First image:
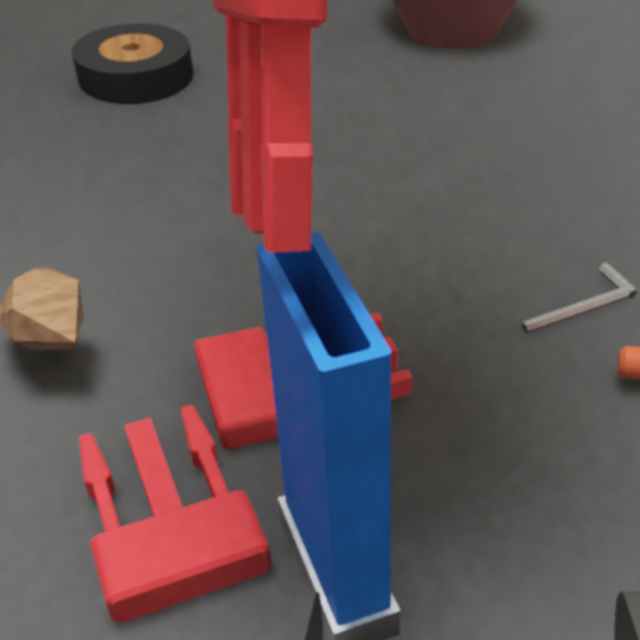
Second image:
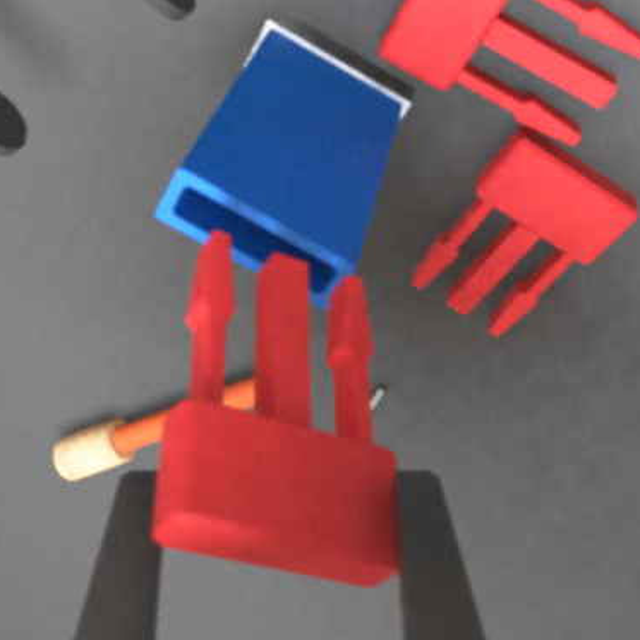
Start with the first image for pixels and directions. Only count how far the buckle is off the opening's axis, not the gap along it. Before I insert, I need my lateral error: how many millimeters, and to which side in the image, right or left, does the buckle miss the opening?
6.9 mm, left
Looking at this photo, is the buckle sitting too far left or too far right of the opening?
It's sitting too far left.
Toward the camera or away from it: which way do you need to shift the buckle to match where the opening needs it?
Toward
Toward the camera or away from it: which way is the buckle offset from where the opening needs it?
Away
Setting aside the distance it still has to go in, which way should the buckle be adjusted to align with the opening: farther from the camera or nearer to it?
Nearer
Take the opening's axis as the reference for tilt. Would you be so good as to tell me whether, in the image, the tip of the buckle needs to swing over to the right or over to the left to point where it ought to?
It needs to swing 4° over to the right.
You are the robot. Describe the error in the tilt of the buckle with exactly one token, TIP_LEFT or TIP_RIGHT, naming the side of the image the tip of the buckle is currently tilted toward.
TIP_LEFT
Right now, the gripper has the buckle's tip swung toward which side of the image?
Left
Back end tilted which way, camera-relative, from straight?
Away from the camera.
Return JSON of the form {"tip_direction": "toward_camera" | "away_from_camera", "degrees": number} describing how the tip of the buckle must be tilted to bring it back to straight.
{"tip_direction": "away_from_camera", "degrees": 20}
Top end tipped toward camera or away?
away
